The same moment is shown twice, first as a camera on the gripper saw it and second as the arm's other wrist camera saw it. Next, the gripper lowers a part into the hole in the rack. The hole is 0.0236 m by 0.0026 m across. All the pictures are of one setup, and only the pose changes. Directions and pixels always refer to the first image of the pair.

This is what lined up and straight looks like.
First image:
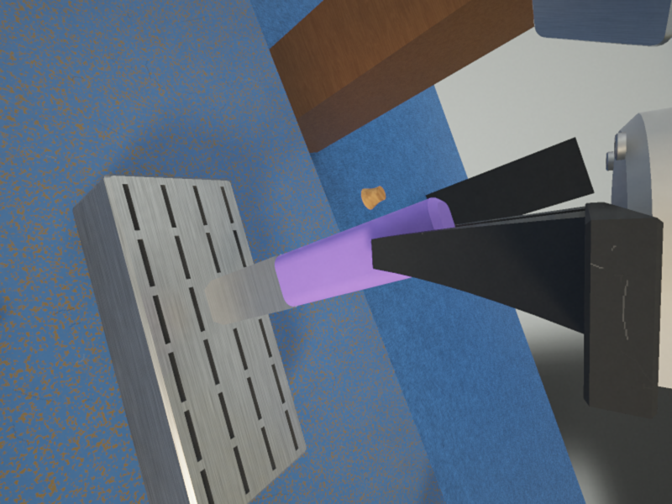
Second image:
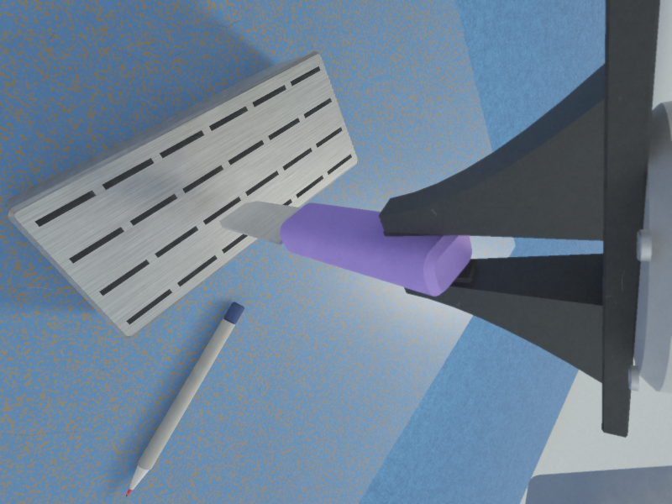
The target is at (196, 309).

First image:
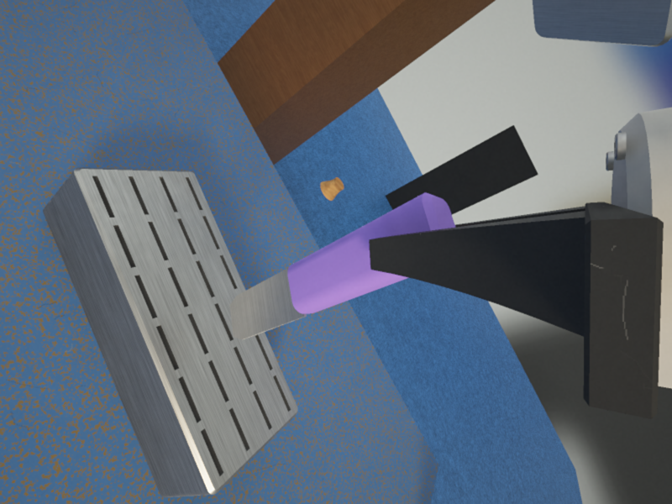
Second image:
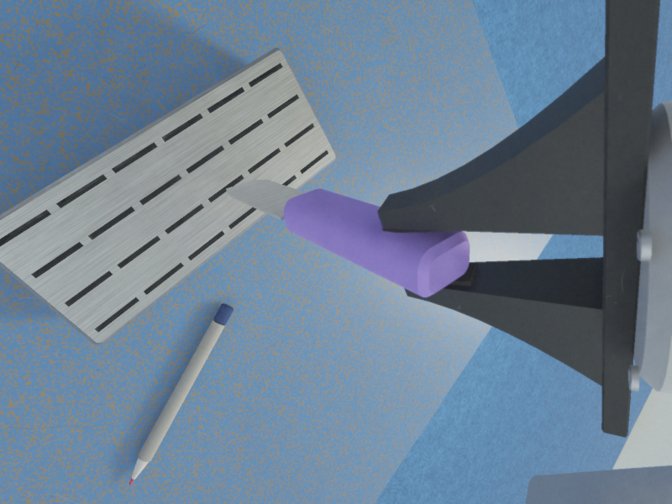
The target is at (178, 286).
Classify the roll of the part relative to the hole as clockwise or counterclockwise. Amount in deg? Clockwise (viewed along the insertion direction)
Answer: 18.8° clockwise
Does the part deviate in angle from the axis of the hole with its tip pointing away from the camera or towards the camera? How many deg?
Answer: 9.3° away
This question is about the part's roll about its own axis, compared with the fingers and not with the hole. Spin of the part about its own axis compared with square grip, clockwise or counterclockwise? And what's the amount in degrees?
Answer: 14.1° clockwise
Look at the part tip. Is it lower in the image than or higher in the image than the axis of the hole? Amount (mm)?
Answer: 29.4 mm lower
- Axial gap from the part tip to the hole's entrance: 25.4 mm

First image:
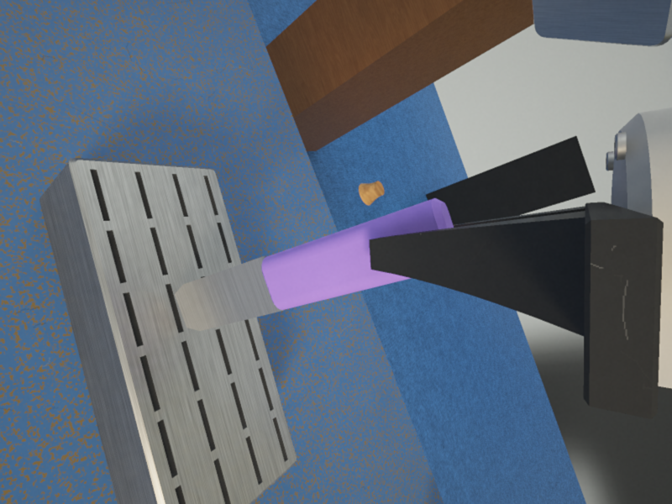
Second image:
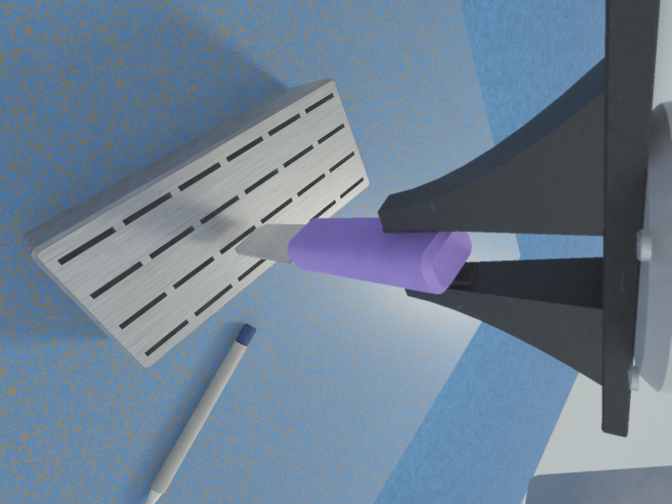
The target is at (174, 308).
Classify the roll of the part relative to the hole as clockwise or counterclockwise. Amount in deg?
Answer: 5.8° counterclockwise
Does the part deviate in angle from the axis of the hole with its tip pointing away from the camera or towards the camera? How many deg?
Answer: 7.6° towards
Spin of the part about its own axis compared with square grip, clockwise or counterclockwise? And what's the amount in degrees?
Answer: 5.8° counterclockwise
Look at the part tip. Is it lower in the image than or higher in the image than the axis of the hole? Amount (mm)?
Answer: 2.2 mm lower
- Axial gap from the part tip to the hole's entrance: 5.0 mm

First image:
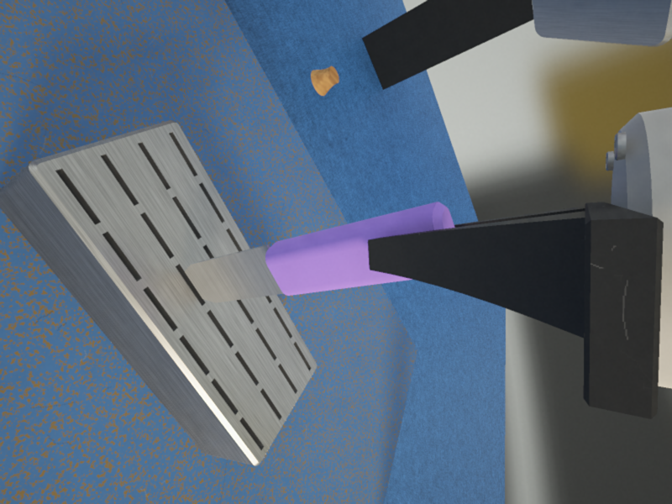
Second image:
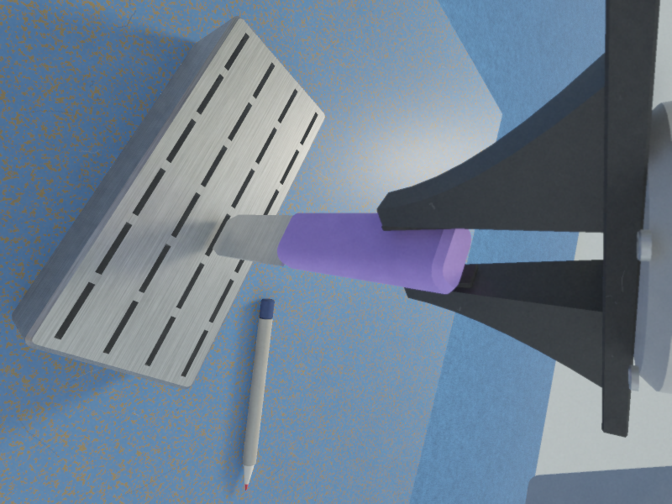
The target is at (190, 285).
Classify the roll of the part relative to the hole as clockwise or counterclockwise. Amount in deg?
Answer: 0.0°
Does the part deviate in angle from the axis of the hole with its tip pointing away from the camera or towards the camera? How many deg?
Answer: 0.1° away
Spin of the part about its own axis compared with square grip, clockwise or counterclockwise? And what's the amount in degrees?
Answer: 24.0° counterclockwise
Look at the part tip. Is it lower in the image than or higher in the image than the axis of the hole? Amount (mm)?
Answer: 0.4 mm lower
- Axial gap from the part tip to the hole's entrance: 2.3 mm
